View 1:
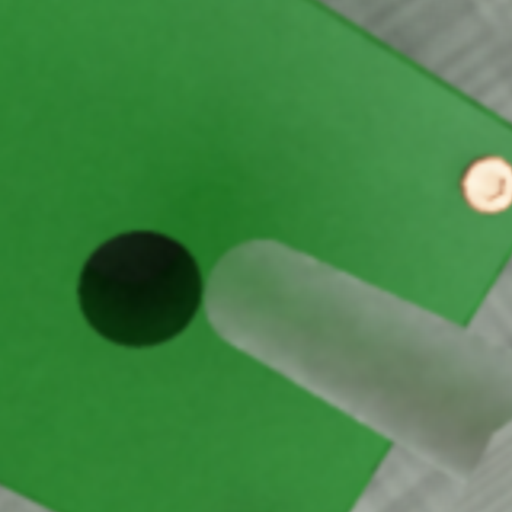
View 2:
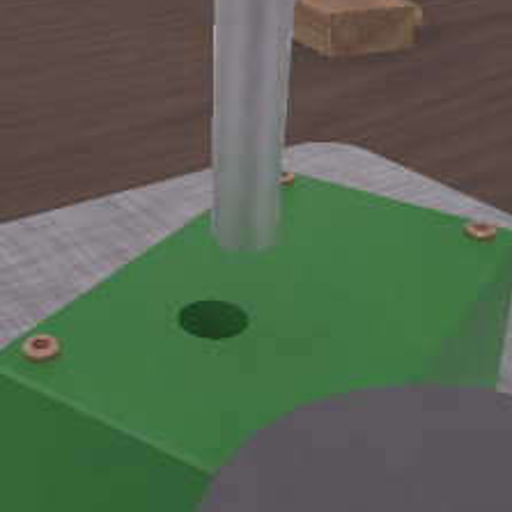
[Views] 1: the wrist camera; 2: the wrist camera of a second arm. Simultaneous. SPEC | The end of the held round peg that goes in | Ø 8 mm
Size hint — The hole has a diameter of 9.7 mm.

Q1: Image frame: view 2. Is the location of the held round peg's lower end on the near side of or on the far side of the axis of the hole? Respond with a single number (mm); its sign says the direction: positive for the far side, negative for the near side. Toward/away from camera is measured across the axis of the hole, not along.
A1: -7.1
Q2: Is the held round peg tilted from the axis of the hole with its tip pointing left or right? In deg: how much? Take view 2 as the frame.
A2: 0°
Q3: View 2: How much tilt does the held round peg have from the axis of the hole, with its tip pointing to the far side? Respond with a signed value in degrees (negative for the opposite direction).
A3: 17
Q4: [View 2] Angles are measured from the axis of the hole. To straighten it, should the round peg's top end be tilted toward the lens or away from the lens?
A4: Away from the lens, 17 degrees.
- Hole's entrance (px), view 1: [140, 289]
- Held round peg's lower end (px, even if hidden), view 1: [252, 290]
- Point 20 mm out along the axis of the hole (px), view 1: [151, 348]
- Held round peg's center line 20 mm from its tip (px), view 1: [376, 356]
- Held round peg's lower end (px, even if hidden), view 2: [244, 234]
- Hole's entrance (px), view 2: [213, 319]
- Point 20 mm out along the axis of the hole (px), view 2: [217, 186]
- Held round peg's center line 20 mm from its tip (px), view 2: [249, 103]
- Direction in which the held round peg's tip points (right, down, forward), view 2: [0.04, 0.77, 0.64]
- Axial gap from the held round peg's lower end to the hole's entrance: 16.9 mm
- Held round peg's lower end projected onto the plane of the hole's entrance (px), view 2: [238, 350]
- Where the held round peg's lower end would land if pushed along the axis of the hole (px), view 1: [233, 247]
